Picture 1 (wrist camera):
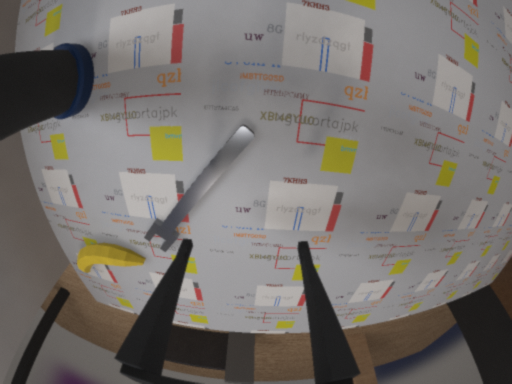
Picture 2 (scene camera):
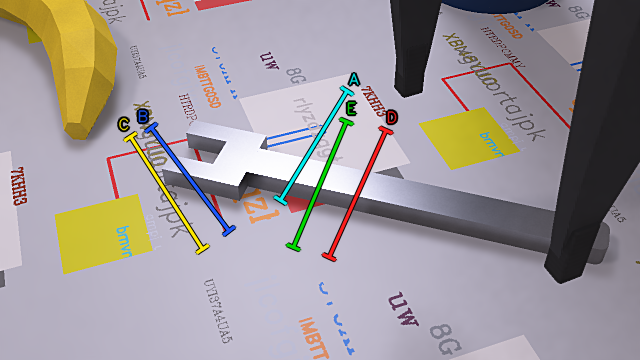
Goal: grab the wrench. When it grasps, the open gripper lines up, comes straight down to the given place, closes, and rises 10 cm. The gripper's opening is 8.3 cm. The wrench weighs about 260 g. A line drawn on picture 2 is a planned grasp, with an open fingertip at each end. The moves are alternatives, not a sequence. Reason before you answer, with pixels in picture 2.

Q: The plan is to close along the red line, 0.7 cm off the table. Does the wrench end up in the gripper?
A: Open fingertips: (329, 257) and (385, 130)
Way in: clear.
The fingers overlap it by 0.3 cm from their tips.
Width at the pads: 1.5 cm
Once gripped, the pads press on it head-on.
Weight: about 260 g
Center of mass: (359, 190), 0.1 cm horizontally from the middle of where it's gripped
The pads can hold that.
Answer: Yes

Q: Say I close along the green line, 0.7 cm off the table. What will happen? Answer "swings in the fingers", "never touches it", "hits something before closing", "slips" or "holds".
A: Open fingertips: (293, 247) and (346, 121)
Way in: clear.
The fingers overlap it by 0.3 cm from their tips.
Width at the pads: 1.5 cm
Once gripped, the pads press on it head-on.
Weight: about 260 g
Center of mass: (359, 190), 1.8 cm horizontally from the middle of where it's gripped
The pads can hold that.
Answer: holds
